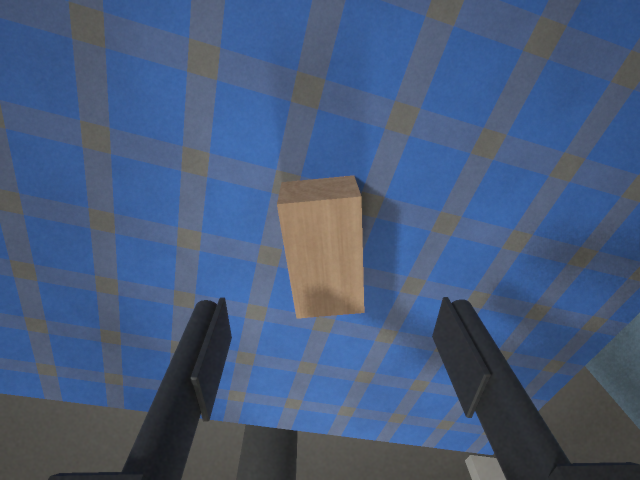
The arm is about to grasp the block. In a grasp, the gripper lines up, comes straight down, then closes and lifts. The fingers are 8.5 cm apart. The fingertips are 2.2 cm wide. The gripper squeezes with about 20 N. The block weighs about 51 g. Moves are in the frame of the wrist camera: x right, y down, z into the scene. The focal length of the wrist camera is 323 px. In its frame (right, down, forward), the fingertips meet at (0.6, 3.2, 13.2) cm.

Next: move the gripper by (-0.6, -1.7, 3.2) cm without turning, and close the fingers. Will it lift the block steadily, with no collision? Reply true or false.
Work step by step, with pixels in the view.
Open fingertips: (235, 269) and (402, 269)
Their height above the table: 3.6 cm
Way in: clear.
Between the pads: nothing. They close 0.6 cm short of it.
Answer: false
